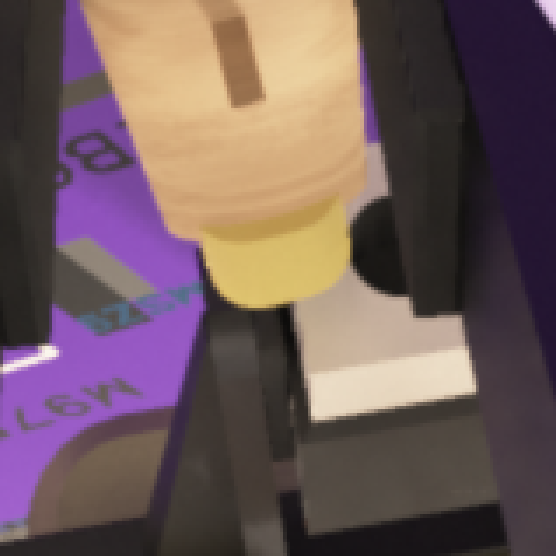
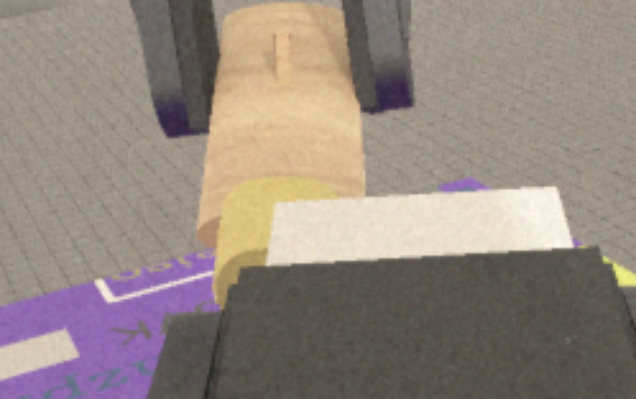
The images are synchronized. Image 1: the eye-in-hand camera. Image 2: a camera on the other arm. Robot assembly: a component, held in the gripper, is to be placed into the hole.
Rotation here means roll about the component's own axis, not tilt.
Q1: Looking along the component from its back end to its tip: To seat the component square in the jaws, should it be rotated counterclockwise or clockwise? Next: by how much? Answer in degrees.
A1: Clockwise, 8.3°

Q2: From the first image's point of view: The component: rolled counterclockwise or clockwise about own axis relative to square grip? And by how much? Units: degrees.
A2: Counterclockwise, 8.3°

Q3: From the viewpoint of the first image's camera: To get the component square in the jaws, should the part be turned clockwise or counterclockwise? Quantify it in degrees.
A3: Clockwise, 8.3°
